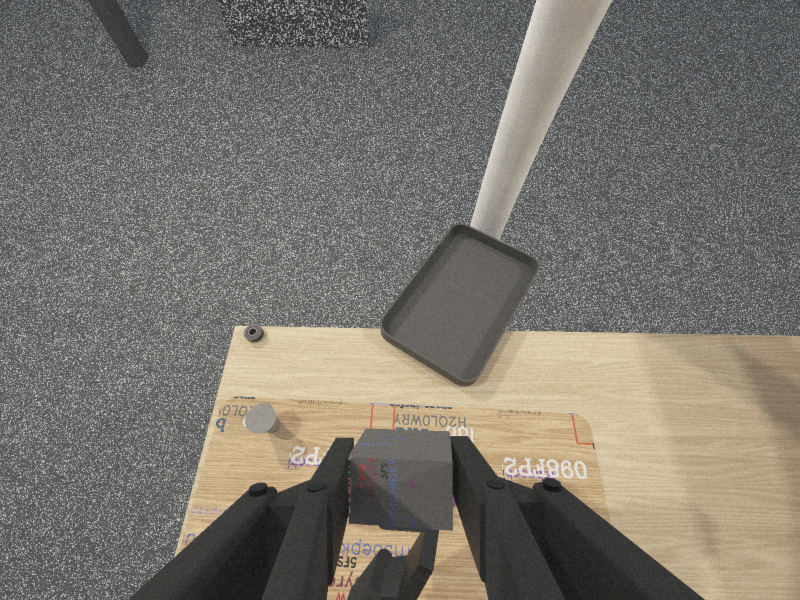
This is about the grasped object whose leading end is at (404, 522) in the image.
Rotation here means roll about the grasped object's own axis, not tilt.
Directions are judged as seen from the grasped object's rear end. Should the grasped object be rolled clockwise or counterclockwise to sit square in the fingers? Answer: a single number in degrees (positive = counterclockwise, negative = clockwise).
+8

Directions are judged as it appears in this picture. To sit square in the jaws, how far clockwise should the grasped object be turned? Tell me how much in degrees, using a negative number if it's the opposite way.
-8
